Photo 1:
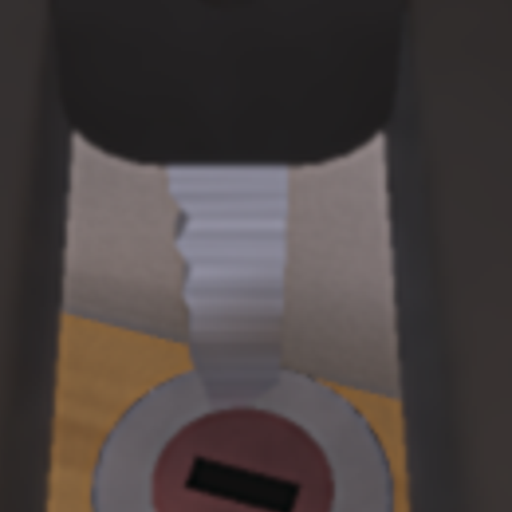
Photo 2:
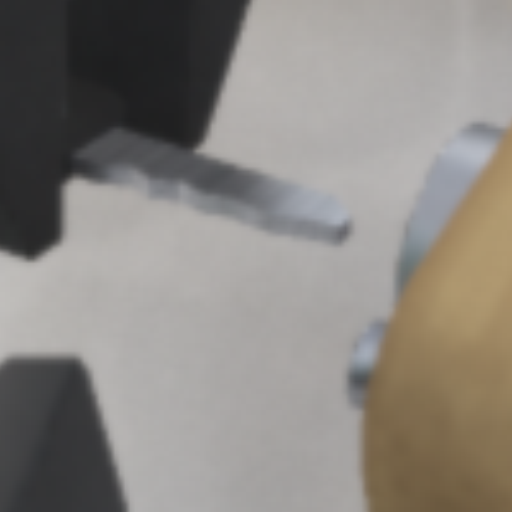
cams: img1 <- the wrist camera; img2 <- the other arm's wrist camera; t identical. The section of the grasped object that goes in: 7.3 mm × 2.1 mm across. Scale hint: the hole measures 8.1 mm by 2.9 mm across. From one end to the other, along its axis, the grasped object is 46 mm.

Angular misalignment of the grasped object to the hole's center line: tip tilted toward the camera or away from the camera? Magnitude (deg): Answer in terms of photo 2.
0 degrees
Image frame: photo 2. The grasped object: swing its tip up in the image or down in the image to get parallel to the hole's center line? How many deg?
1 degree up
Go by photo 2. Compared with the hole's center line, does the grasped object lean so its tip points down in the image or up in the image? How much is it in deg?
1 degree down
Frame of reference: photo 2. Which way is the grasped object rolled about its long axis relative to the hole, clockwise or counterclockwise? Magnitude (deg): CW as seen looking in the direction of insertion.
17 degrees counterclockwise
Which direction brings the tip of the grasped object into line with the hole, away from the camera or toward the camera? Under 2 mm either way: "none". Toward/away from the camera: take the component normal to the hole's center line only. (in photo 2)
none
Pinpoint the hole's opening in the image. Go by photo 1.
[242, 486]
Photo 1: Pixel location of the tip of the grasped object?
[226, 395]
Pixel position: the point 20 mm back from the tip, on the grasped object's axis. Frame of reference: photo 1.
[227, 214]
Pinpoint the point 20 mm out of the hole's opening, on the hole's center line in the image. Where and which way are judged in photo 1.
[244, 321]
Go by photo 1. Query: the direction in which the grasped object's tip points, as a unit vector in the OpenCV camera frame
[0.00, 0.72, 0.70]
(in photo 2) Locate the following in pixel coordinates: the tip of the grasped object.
[344, 231]
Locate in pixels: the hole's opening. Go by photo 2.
[446, 240]
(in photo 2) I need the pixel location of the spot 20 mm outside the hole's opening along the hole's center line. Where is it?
[248, 180]
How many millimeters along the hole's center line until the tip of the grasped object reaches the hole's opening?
9 mm
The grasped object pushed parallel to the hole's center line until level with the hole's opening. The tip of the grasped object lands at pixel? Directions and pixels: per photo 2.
[439, 260]
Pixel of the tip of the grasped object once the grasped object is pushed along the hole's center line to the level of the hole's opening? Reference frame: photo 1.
[226, 468]
